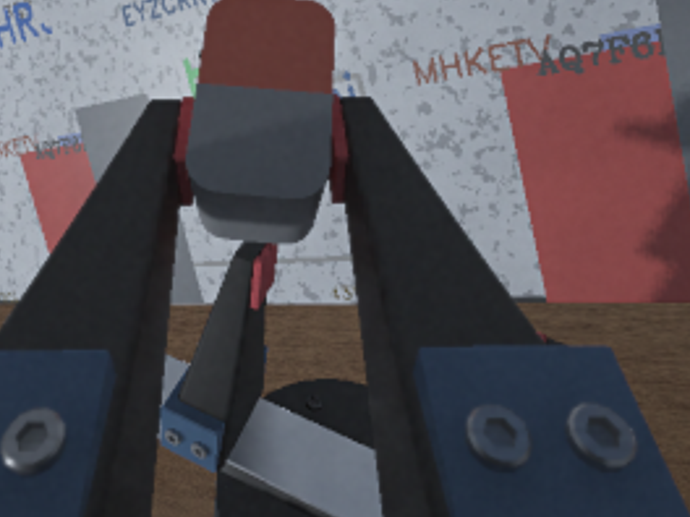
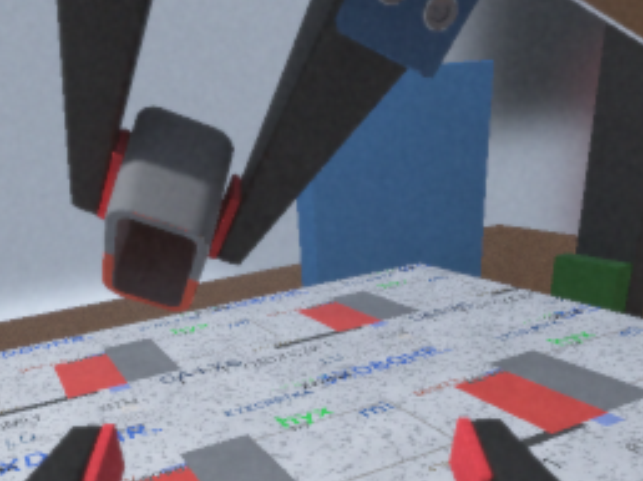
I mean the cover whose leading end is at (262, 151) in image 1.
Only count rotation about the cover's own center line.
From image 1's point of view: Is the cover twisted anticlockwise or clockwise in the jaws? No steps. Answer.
Clockwise
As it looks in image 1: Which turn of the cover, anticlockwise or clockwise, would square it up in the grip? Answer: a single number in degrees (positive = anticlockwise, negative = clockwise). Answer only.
6
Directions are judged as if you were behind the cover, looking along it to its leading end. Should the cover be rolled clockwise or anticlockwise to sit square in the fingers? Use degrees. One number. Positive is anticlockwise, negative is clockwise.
6
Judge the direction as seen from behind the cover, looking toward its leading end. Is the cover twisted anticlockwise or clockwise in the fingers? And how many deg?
Clockwise, 6°
